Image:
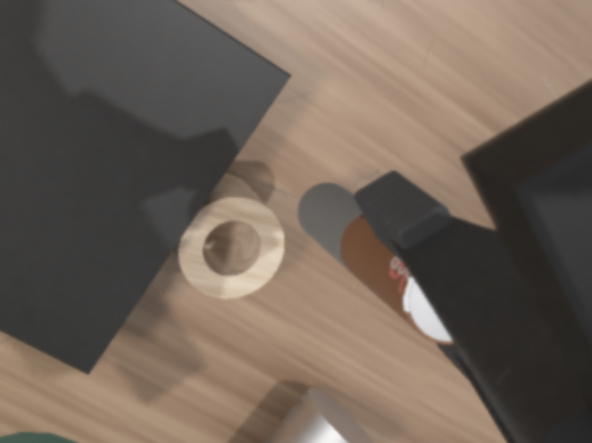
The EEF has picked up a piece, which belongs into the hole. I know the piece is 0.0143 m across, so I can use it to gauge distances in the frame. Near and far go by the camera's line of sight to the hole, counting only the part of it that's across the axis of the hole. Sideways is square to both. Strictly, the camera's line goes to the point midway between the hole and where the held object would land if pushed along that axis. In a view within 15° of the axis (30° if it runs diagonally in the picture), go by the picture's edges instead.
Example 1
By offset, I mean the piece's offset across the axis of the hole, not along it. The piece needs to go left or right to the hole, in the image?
Left
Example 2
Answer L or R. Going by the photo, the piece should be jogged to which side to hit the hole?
L
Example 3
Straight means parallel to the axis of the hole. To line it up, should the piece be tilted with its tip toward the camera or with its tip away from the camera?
Tilt it 10° with its tip toward the camera.
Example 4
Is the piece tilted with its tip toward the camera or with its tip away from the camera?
It's tilted 10° with its tip away from the camera.
